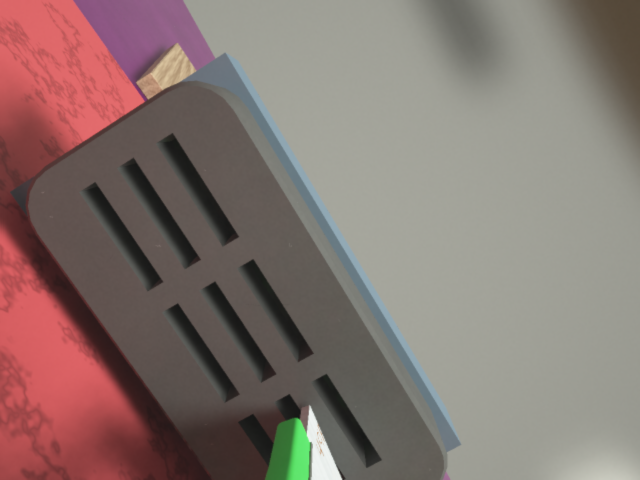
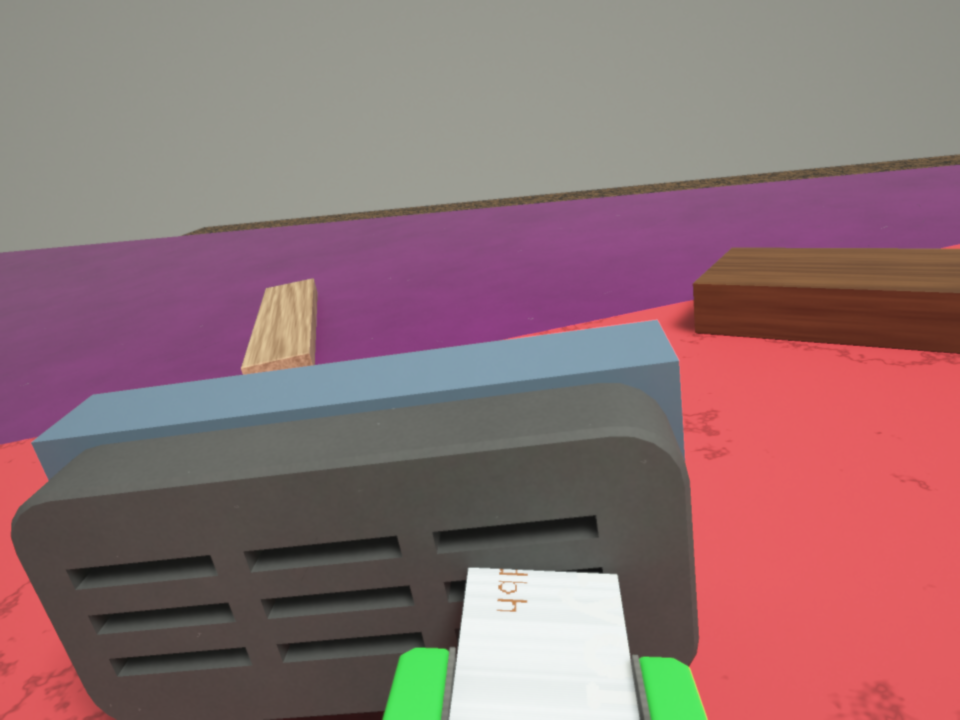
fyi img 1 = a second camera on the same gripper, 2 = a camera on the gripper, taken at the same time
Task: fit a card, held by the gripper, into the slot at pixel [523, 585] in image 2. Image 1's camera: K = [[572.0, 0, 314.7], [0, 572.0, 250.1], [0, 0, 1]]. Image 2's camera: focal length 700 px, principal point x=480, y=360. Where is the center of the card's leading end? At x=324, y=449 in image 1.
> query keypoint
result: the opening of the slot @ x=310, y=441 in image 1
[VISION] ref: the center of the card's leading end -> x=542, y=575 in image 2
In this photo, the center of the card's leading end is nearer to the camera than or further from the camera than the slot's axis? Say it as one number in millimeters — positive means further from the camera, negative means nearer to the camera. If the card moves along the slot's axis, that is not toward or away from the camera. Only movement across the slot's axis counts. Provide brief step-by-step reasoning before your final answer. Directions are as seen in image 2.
Image 2: leading end at x=542, y=575, slot at x=523, y=585
Image 1: leading end at x=324, y=449, slot at x=310, y=441
Let g be the gap along the axis, d the offset away from image 2's camera, and s the offset to the right in image 2
s ≈ 3.0 mm
In image 2 it looks -1.5 mm out along the axis: 0.65 g + 0.76 d - 0.01 s = -1.5
In image 1 it looks 3.4 mm across the axis (right is positive): -0.89 d + 0.45 s = 3.4
Solving: g = 0.4 mm, d = -2.3 mm
So: -2.3

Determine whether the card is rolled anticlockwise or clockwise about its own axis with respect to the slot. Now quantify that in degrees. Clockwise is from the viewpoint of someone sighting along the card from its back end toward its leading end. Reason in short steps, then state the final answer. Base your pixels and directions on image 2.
Across its leading end, its midline runs from x=468, y=572 to x=616, y=578
Matched to the slot, that would run from x=469, y=581 to x=616, y=569
So it's rolled about 9° clockwise
So: Clockwise, 9°
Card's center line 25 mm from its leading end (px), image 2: x=543, y=706
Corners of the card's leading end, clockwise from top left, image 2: x=468, y=566, x=616, y=573, x=615, y=583, x=468, y=577
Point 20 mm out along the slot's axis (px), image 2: x=524, y=683
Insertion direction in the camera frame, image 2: [0.05, -0.39, 0.92]
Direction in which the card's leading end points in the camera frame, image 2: [0.07, -0.41, 0.91]
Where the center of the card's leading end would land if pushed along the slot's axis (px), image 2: x=542, y=573
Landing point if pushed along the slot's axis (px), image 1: x=324, y=448
